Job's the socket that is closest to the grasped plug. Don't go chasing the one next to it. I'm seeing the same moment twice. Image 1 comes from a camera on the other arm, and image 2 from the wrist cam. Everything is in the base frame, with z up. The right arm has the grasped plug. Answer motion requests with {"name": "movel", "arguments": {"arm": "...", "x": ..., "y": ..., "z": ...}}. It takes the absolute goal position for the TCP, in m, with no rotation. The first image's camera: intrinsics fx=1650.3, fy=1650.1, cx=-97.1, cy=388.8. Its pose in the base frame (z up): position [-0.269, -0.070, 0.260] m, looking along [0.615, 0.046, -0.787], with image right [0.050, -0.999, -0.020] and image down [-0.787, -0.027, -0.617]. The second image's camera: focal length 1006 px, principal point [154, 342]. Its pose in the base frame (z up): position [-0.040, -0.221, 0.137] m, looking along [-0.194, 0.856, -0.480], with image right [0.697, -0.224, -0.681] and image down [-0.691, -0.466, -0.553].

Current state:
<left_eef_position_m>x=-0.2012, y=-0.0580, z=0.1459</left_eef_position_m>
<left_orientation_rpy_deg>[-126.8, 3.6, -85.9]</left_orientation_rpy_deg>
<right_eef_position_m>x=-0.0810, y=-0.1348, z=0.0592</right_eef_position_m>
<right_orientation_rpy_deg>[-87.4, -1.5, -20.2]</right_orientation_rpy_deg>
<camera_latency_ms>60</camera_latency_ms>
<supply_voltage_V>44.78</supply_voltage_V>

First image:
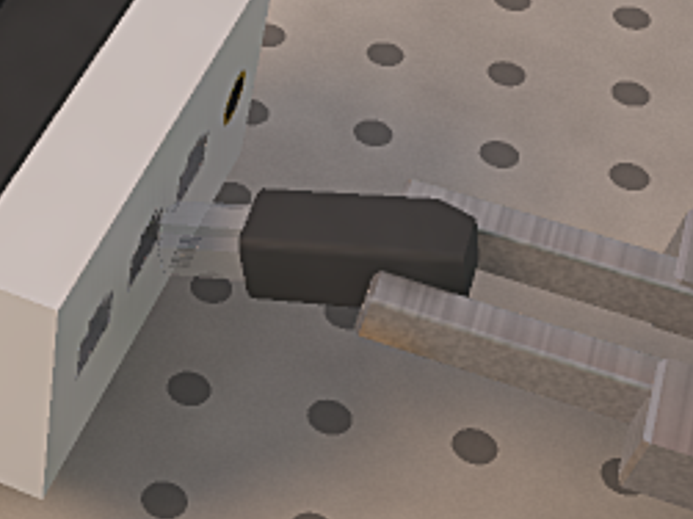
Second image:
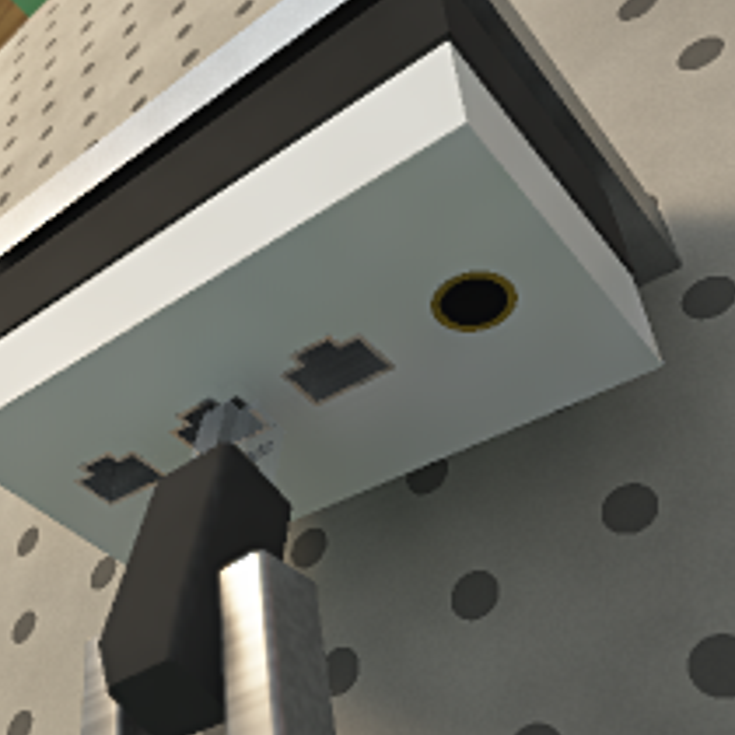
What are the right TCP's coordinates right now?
x=-0.0810, y=-0.1348, z=0.0592
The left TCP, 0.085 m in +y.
{"name": "movel", "arguments": {"arm": "left", "x": -0.2012, "y": 0.0270, "z": 0.1459}}
